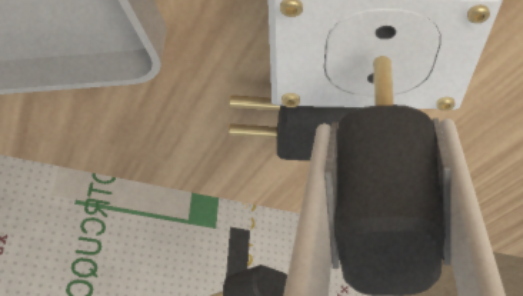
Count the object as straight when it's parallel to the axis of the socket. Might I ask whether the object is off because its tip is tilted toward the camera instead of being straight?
No
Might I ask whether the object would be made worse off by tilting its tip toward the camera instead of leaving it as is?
No
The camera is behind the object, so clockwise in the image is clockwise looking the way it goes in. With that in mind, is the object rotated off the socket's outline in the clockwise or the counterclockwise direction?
It's rotated off in the counterclockwise direction.
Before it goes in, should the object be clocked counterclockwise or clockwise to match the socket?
clockwise
